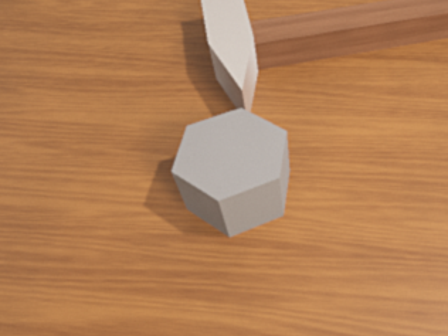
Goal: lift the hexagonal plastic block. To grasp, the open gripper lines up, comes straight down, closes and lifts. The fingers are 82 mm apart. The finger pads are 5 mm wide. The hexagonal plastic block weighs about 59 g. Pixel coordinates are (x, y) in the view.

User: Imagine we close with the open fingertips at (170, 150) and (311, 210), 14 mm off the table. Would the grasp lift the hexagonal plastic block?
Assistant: Yes
